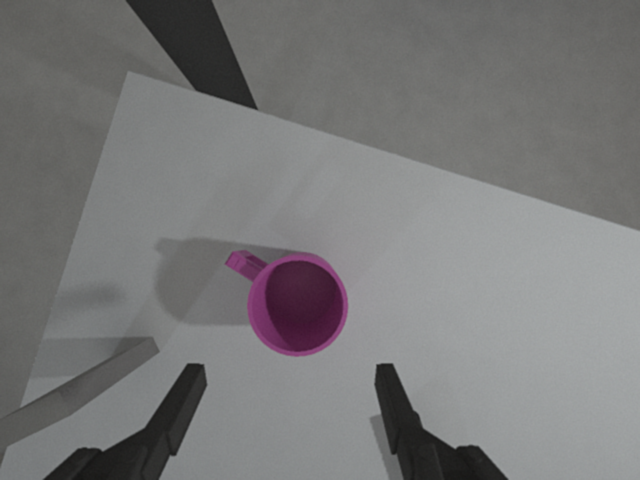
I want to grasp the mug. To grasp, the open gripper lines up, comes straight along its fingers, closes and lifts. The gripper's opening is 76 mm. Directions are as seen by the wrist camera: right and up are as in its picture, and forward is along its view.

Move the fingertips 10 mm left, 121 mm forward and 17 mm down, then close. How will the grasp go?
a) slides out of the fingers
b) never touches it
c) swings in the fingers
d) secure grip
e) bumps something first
a

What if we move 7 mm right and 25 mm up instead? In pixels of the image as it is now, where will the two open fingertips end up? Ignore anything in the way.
[221, 317] and [389, 317]

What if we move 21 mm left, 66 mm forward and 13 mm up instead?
[215, 308] and [326, 308]

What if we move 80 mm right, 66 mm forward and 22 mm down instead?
[361, 359] and [471, 359]

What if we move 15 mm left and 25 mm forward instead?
[197, 351] and [338, 351]

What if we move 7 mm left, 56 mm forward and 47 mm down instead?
[231, 404] and [347, 404]

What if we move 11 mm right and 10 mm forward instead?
[236, 364] and [392, 364]

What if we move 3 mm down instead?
[206, 380] and [374, 380]

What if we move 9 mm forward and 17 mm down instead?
[214, 400] and [371, 400]
